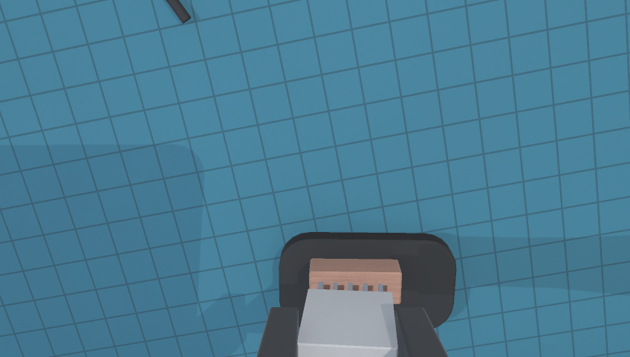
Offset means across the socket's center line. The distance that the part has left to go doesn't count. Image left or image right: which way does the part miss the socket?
Image left
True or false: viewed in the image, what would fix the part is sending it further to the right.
True
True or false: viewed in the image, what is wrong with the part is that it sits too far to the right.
False
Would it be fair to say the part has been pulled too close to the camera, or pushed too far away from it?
pulled
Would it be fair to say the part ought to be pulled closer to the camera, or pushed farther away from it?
pushed
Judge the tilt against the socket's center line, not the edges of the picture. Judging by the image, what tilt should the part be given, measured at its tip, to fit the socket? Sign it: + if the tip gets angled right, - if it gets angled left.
-3°
